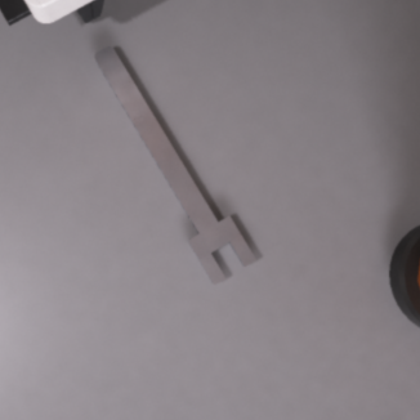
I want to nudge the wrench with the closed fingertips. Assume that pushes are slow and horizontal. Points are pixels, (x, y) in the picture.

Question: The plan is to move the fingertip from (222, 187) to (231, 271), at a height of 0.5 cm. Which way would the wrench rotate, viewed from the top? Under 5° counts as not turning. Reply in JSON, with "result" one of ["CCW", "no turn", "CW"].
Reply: {"result": "CW"}

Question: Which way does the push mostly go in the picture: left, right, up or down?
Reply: down
